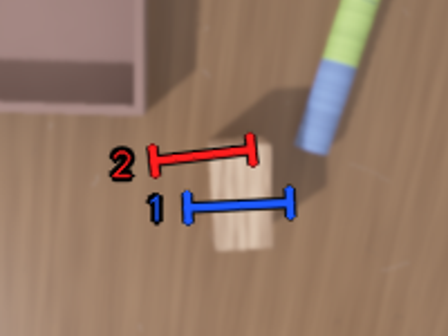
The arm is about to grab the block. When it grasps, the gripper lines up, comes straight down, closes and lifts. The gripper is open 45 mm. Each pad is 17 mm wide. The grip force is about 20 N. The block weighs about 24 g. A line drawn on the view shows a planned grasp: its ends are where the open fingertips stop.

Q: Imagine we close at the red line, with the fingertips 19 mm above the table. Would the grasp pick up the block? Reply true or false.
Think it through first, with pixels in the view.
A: Open fingertips: (154, 161) and (251, 149)
Way in: a finger hits the block at (266, 144).
Answer: false
